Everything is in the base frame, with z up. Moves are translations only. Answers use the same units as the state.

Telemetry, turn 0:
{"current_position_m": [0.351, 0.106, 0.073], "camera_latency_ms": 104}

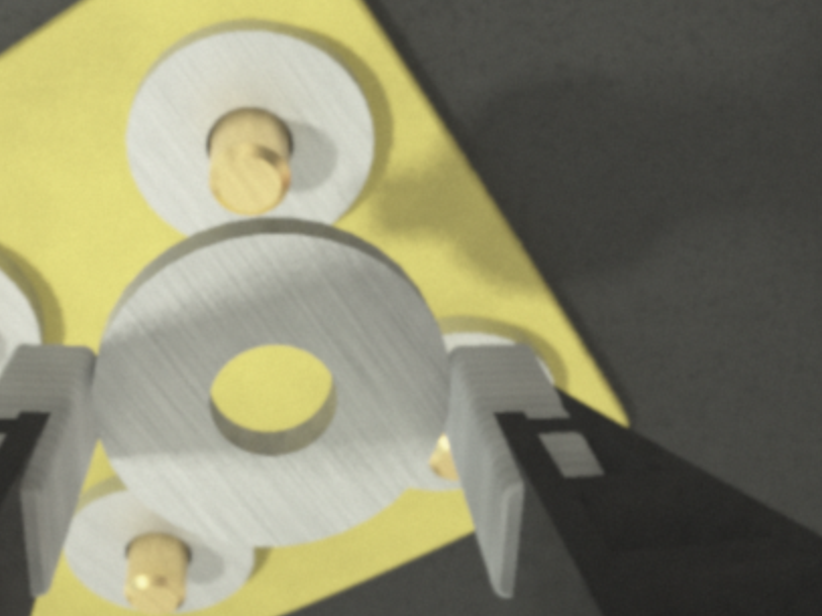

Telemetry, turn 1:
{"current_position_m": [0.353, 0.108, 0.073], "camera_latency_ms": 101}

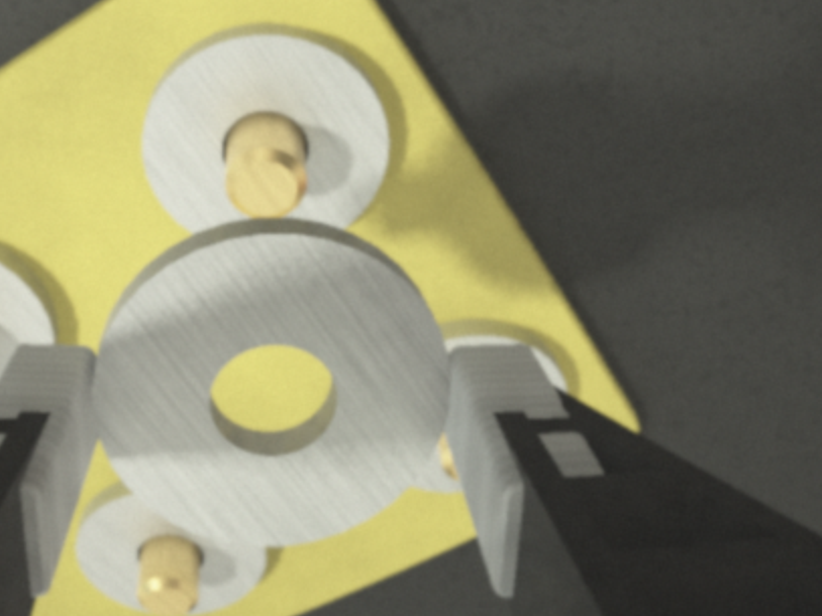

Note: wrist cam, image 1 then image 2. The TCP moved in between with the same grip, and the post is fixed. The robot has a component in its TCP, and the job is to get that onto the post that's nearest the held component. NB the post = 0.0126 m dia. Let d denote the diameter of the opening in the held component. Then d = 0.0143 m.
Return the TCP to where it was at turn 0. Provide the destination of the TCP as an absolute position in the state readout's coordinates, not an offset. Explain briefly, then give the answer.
Now at [0.353, 0.108, 0.073]
Move by [-0.002, -0.002, 0.000]
x: 0.353 - 0.002 = 0.351
y: 0.108 - 0.002 = 0.106
z: 0.073 + 0.000 = 0.073
Answer: [0.351, 0.106, 0.073]
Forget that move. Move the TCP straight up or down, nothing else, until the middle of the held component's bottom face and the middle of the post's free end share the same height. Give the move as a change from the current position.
[0.000, 0.000, -0.048]
